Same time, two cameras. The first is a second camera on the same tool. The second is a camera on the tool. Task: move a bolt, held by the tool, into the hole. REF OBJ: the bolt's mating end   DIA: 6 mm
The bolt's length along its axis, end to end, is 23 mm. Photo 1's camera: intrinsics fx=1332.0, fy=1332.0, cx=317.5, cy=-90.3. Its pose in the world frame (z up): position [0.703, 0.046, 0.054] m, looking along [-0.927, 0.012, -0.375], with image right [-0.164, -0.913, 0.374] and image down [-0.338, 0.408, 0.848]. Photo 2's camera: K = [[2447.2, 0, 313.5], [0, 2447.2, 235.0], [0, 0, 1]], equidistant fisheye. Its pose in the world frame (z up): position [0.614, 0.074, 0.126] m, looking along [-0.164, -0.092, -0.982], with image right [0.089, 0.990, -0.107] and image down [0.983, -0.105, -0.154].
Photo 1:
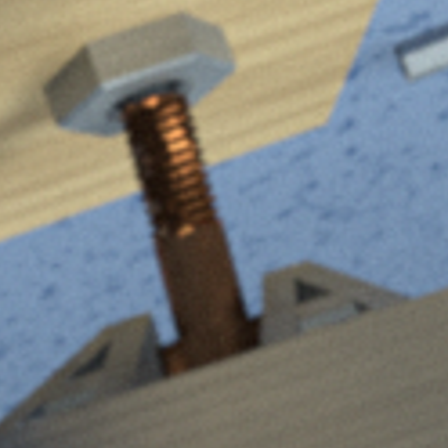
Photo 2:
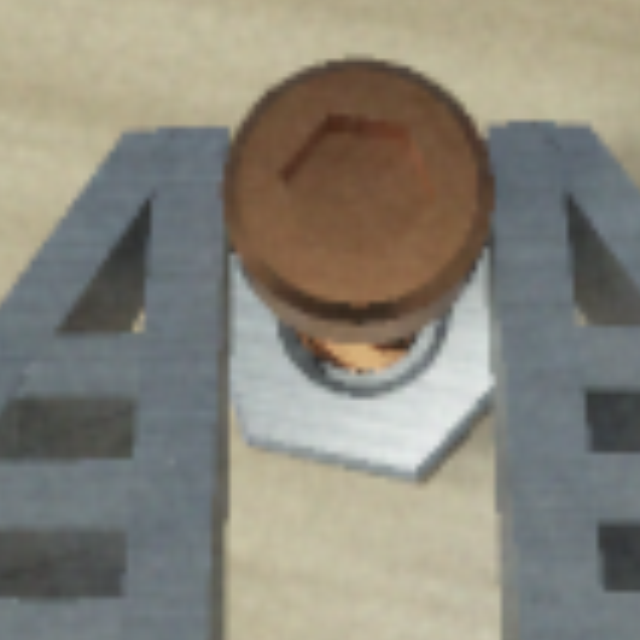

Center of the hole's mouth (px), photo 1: [150, 100]
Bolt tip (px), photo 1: [153, 104]
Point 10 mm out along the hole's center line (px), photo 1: [191, 215]
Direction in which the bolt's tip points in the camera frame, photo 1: [-0.30, -0.89, 0.33]
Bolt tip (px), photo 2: [359, 306]
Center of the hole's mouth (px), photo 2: [363, 309]
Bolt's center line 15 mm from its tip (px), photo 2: [358, 235]
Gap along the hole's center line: 0.4 mm
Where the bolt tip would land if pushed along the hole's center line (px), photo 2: [360, 307]
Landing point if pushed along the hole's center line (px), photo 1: [151, 100]
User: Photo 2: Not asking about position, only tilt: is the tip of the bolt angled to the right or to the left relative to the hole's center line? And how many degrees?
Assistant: 5 degrees left
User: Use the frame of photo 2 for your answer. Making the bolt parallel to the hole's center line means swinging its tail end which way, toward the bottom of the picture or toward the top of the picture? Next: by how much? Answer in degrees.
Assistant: 3 degrees down
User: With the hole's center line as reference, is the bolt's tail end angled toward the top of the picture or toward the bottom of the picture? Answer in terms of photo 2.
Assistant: Up
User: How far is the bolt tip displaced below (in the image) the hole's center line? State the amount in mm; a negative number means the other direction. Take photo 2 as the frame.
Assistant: -0.1
